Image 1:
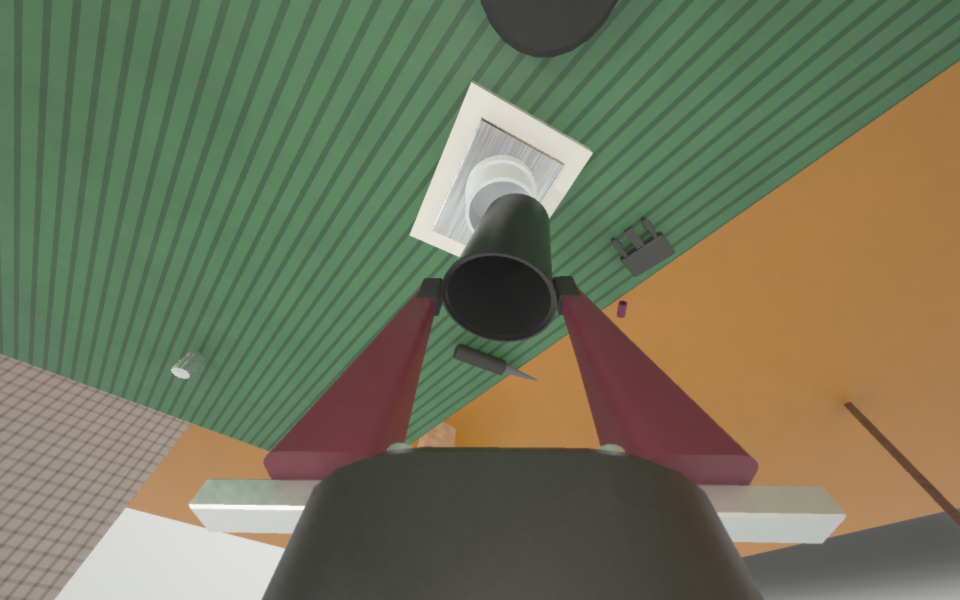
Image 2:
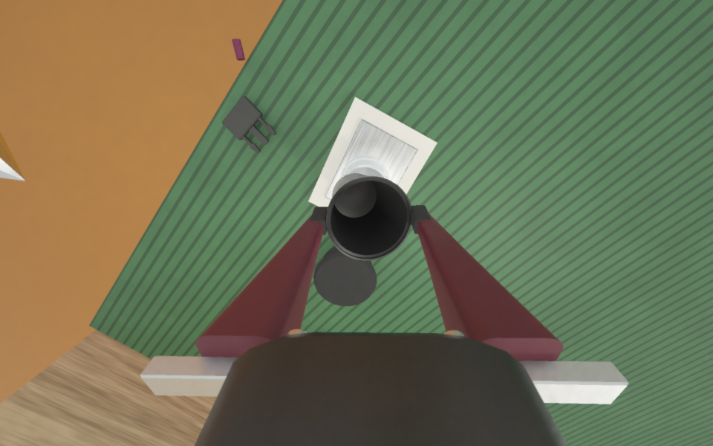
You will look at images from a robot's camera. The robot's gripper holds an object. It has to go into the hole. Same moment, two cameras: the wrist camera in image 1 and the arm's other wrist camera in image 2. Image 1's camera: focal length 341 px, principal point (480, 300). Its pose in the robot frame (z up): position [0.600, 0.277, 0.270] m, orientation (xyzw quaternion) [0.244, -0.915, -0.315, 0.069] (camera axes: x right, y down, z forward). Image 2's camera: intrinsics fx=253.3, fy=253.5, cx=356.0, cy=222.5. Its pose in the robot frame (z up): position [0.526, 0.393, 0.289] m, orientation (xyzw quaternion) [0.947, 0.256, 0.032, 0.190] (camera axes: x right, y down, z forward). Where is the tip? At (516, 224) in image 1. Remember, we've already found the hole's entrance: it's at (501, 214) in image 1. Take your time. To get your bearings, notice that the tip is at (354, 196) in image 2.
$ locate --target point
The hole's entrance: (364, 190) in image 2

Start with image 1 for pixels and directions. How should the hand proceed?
Swing the object's rear end 10.3 degrees right and 2.9 degrees toward the camera, pivoting on its tip. Shift the object 7.6 mm left. Then guide it straight in.

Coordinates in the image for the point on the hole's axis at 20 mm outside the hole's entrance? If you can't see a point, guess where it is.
(502, 229)

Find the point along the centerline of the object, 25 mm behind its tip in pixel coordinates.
(510, 249)

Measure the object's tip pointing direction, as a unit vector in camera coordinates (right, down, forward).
[0.20, -0.65, 0.73]

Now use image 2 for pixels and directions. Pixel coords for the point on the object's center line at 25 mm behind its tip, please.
(359, 203)

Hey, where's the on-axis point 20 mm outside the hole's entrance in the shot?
(364, 196)

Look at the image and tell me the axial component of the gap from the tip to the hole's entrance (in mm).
16.0

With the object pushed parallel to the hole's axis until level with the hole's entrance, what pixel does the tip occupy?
(355, 191)

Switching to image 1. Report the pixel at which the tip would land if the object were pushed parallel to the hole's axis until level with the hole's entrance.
(514, 212)

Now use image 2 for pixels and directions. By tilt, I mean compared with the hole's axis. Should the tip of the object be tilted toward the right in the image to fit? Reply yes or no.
yes

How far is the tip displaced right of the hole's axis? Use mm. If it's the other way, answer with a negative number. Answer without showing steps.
-7.6

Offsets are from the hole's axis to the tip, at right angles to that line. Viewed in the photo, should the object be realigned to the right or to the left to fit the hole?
Right
